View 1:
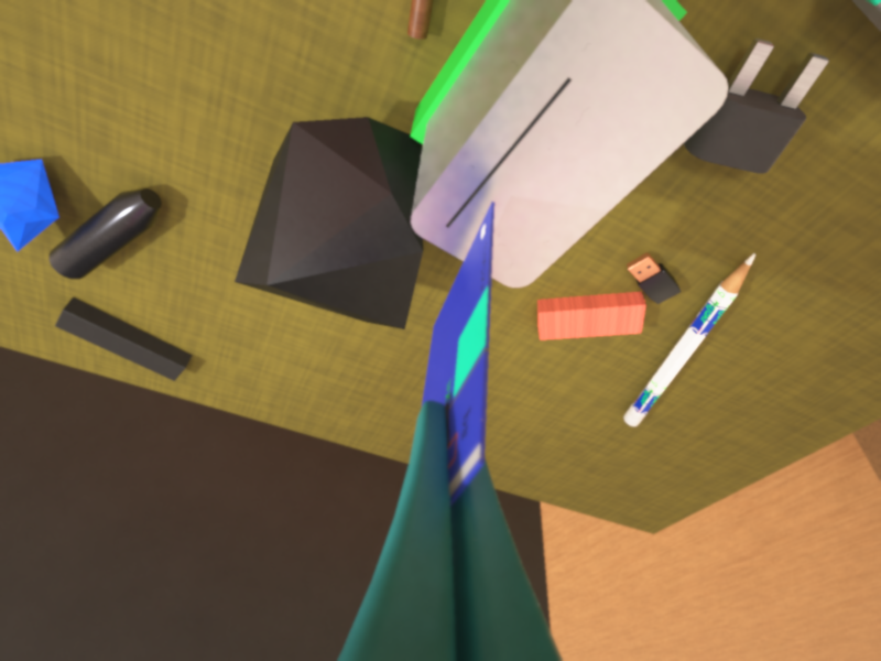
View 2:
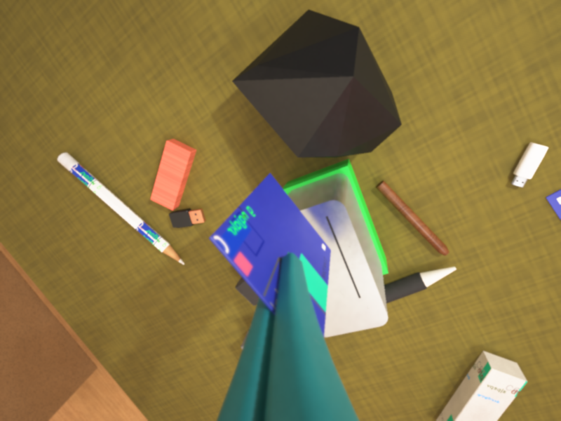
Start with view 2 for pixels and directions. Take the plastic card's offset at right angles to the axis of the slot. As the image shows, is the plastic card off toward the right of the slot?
No
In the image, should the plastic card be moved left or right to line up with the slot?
Right
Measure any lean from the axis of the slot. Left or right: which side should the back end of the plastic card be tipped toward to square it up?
Left
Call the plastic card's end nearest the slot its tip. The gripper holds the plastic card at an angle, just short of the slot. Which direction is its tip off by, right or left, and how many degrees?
Left, 2.2 degrees
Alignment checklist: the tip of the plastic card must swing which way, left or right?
right
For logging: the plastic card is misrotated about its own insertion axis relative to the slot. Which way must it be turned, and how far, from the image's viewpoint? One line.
clockwise 15.3 degrees
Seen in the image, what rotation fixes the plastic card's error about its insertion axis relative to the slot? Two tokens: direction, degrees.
clockwise 15.3
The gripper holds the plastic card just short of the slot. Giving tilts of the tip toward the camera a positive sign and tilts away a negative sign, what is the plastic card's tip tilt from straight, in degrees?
-1.6°
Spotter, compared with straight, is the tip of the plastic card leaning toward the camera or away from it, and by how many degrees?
Away from the camera, 1.6°
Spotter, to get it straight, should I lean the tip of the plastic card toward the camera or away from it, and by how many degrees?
Toward the camera, 1.6°
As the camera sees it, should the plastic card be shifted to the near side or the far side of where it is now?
the far side
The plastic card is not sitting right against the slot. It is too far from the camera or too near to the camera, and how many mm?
Too near to the camera, by 23 mm.
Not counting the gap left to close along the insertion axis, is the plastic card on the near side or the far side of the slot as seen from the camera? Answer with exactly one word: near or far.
near
